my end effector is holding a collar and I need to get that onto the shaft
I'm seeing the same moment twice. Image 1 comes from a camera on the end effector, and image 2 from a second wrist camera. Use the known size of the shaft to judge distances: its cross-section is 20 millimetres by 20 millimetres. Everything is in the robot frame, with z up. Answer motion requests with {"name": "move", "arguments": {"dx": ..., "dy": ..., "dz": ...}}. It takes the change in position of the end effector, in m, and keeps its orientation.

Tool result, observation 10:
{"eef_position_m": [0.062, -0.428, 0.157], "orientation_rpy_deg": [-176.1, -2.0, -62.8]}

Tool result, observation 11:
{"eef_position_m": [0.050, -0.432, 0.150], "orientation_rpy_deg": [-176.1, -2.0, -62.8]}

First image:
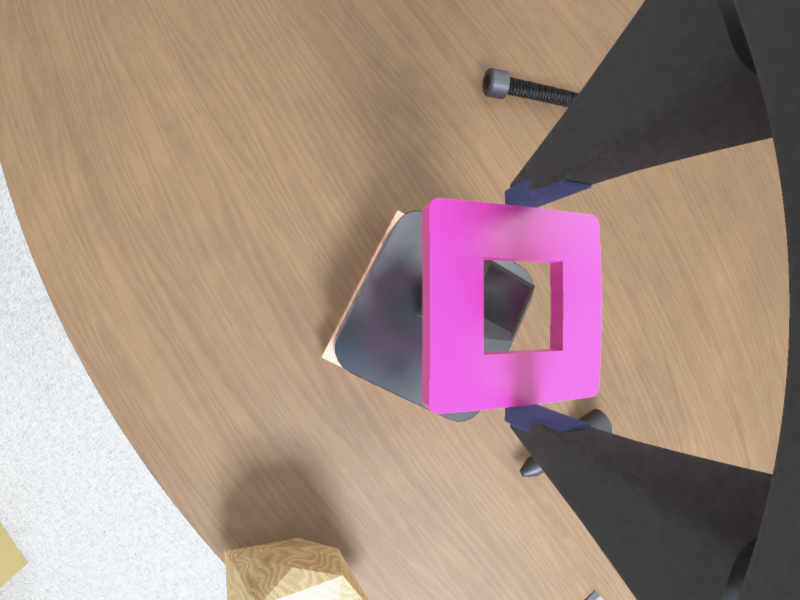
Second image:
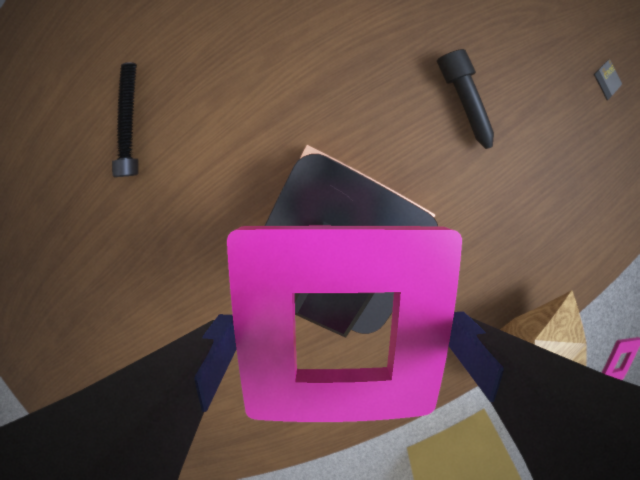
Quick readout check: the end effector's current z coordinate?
0.150

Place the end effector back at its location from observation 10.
{"name": "move", "arguments": {"dx": 0.012, "dy": 0.004, "dz": 0.007}}
